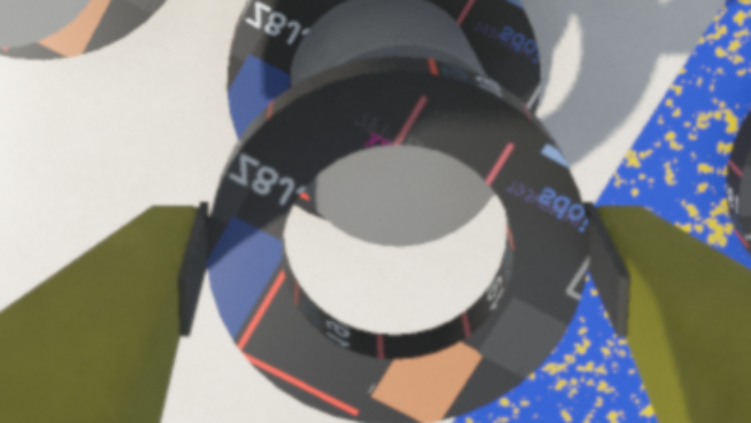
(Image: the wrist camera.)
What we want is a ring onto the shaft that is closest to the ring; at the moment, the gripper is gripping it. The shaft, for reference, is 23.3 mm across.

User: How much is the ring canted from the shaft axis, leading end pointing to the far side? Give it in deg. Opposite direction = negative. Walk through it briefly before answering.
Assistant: If it were straight, the ring would be seen about 26° from end-on
It's seen about 24° from end-on
Its tail end leans 26 - 24 = 2° to the near side, so its leading end points to the far side
Final answer: 2
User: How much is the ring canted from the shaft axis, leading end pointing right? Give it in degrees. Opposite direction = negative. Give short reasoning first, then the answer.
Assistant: Leading end at (395, 232)
10 mm back along its center line: (399, 274)
If it were straight, that would be at (405, 277)
The difference has a component of 5.0 px left
At about 10.1 px/mm, that's 5.0 / 10.1 = 0.5 mm
Its tail end leans asin(0.5 / 10) = 3° that way, so its leading end points right
Final answer: 3
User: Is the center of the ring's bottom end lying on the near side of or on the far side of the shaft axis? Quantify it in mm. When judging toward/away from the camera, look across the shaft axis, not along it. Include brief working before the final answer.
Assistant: Leading end at (395, 232), shaft at (402, 148)
Gap along the axis ≈ 3.1 mm
Pushed straight on, it lands at (392, 219)
Its miss has a component of 67.3 px to the far side
Scale that way ≈ 8.52 px/mm
Offset = 67.3 / 8.52 = 7.9 mm
Final answer: Far side, 7.9 mm
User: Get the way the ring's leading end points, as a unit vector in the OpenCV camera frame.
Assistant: [0.00, -0.22, 0.97]
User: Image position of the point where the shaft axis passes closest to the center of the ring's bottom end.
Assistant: (405, 159)
